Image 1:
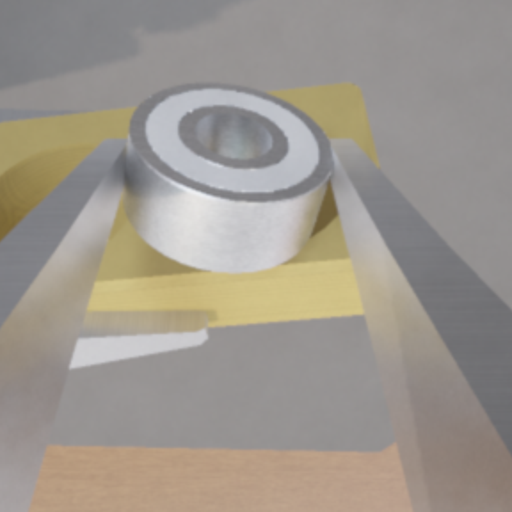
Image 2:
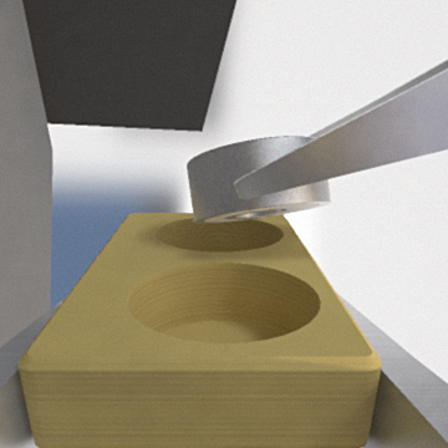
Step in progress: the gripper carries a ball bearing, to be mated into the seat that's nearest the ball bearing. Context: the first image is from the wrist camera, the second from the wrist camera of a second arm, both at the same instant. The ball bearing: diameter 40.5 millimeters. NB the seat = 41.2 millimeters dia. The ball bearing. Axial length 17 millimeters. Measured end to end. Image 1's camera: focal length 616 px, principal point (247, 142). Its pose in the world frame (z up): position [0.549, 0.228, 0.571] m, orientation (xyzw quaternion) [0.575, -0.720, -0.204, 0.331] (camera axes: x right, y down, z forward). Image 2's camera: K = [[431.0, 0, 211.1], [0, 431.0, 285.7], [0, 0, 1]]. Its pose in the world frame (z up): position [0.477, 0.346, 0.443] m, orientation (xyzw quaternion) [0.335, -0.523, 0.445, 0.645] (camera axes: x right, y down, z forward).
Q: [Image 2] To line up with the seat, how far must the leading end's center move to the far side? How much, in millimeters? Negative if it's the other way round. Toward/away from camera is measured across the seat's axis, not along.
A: 7.5
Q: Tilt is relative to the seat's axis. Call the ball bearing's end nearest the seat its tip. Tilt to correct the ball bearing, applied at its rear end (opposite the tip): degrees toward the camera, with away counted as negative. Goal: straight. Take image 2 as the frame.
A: 18°
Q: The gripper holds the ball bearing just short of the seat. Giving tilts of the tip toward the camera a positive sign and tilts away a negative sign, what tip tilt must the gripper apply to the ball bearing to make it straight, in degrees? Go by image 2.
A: -18°
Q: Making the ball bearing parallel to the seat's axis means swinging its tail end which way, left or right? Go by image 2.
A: right
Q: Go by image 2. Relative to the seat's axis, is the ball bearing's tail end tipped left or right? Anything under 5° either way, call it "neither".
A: left
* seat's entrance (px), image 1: (261, 180)
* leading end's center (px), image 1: (220, 200)
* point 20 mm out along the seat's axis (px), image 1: (250, 115)
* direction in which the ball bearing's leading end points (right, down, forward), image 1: [-0.19, 0.81, 0.56]
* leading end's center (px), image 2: (261, 213)
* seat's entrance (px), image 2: (219, 231)
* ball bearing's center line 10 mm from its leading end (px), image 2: (257, 179)
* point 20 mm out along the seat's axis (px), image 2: (219, 168)
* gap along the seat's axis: 7.9 mm
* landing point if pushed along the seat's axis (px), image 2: (260, 239)
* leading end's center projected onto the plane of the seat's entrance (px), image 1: (225, 224)
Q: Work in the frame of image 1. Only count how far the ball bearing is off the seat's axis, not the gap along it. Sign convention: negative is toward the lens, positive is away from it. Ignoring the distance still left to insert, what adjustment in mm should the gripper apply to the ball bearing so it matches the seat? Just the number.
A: 11.0
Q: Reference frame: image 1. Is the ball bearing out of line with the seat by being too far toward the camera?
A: Yes
